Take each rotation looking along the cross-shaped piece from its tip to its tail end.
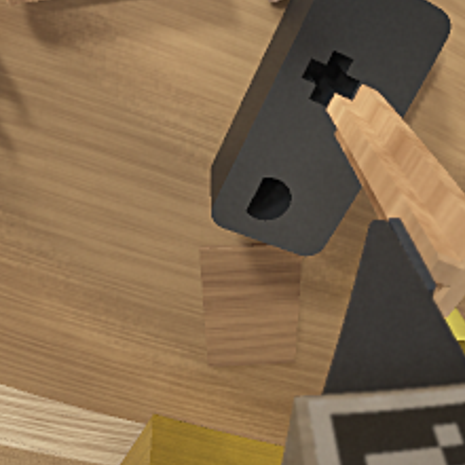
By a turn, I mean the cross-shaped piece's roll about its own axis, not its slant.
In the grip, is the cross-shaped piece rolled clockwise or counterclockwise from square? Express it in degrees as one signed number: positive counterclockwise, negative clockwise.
22.6
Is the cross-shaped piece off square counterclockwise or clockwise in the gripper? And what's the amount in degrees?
Counterclockwise, 22.6 degrees
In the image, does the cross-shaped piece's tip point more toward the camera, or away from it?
Away
